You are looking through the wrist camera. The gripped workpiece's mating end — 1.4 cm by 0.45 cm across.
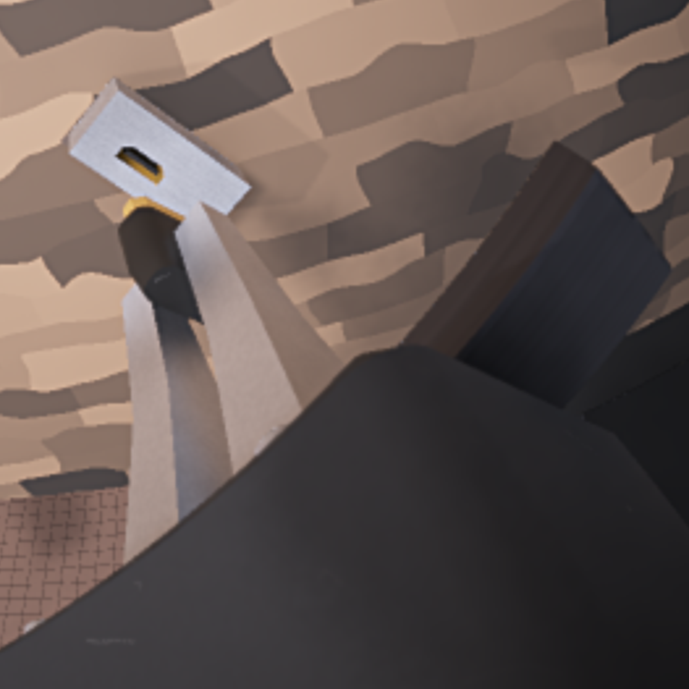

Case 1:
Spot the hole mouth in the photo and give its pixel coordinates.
[142, 163]

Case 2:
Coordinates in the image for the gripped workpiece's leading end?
[158, 214]

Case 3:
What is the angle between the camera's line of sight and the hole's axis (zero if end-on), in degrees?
24°

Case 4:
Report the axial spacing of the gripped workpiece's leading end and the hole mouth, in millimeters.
48.0 mm

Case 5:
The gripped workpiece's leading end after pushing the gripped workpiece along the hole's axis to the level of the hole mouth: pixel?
[132, 130]

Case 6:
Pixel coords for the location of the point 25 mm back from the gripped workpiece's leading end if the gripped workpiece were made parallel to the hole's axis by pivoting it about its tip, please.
[179, 286]

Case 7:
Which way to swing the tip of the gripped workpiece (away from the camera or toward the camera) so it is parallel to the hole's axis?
Away

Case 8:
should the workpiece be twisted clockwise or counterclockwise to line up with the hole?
clockwise

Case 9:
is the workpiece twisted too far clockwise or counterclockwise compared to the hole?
counterclockwise

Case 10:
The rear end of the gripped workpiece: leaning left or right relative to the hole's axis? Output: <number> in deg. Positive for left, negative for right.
-3

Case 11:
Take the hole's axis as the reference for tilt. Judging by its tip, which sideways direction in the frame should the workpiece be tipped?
Right

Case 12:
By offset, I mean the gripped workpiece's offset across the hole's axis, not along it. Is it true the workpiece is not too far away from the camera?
Yes

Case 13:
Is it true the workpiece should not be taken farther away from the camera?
No
